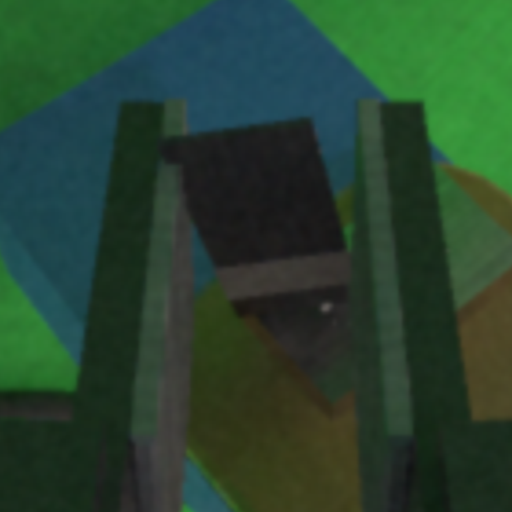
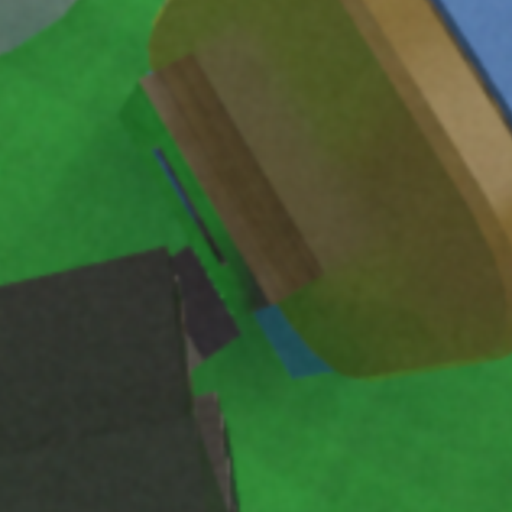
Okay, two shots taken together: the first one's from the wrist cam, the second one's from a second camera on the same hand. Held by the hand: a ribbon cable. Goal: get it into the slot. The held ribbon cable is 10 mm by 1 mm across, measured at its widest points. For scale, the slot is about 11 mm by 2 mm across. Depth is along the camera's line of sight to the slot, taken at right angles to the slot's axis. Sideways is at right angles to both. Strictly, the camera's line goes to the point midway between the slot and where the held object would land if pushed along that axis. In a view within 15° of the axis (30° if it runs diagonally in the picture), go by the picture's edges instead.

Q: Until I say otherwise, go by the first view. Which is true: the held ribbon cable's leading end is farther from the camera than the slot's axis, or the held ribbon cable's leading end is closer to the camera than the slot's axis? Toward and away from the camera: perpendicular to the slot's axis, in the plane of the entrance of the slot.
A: Closer
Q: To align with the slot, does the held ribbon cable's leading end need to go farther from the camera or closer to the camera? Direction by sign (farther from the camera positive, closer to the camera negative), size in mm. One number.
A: 3
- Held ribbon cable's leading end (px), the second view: (215, 290)
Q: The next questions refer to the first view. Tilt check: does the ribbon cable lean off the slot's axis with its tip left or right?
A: Right
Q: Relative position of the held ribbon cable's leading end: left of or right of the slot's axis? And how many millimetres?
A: Left, 7 mm
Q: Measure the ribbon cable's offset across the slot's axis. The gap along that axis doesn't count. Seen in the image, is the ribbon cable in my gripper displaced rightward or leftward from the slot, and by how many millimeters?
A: Leftward, 7 mm
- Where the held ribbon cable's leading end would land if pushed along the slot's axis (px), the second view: (227, 283)
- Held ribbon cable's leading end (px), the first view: (298, 304)
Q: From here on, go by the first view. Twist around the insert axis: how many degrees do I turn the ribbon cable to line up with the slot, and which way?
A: 33°, counterclockwise
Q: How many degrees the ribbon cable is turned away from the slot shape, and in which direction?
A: 33° clockwise
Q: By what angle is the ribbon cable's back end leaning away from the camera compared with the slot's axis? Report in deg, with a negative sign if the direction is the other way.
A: 0
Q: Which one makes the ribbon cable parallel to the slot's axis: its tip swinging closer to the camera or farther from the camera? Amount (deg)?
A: 0 degrees
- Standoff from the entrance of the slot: 1 mm
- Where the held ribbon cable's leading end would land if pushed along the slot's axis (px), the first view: (299, 309)
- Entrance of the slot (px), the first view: (386, 278)
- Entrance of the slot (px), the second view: (189, 205)
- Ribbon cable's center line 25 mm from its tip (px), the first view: (245, 162)
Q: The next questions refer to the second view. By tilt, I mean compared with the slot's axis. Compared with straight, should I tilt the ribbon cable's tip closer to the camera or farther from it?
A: Farther from the camera.
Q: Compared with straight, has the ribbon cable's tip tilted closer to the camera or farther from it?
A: Closer to the camera.
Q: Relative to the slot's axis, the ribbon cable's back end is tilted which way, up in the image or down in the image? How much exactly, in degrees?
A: Down, 6 degrees
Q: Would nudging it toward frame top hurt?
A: No
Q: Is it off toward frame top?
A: No
